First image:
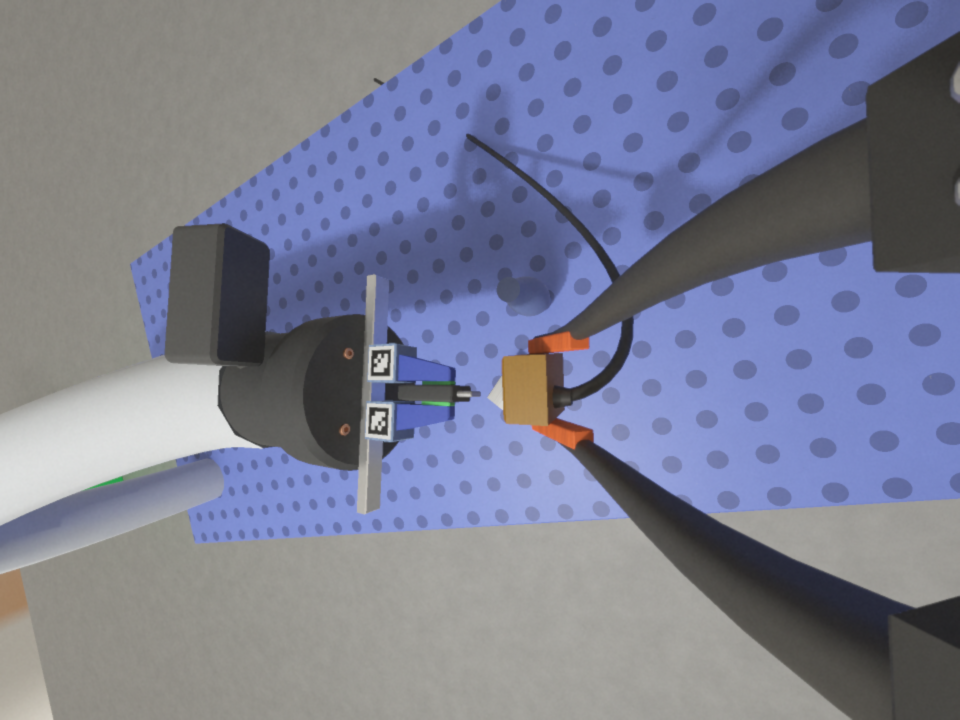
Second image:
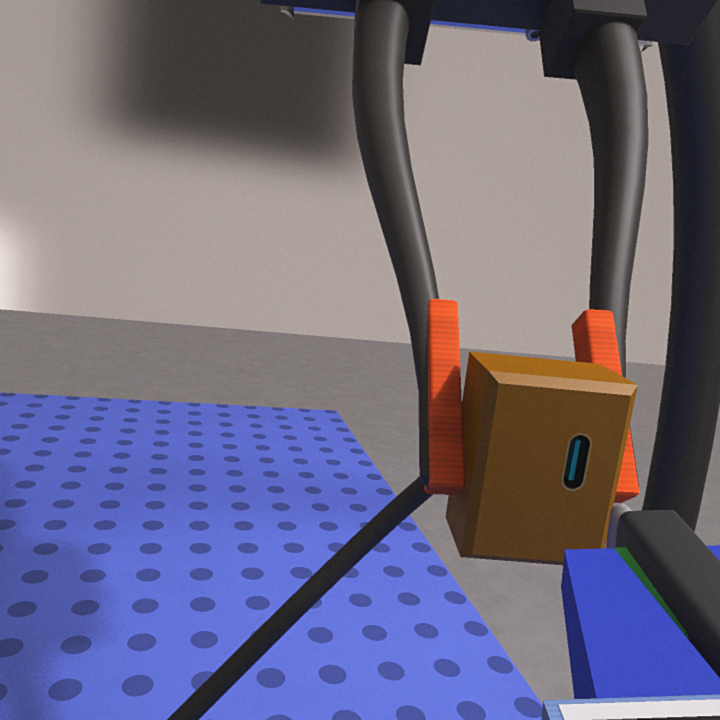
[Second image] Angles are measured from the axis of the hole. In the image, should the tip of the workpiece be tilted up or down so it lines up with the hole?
down
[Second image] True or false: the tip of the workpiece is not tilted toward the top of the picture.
False
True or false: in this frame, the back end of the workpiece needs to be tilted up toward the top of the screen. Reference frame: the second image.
True
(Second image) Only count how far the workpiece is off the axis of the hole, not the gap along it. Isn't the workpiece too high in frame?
No
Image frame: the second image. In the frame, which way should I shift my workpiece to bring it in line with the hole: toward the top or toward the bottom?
top
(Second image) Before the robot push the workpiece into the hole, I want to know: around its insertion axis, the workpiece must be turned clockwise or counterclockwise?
Clockwise
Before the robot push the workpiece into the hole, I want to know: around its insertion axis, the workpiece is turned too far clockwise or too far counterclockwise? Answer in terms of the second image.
Too far counterclockwise
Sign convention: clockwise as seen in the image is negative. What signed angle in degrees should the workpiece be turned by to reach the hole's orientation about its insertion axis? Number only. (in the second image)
-7.2
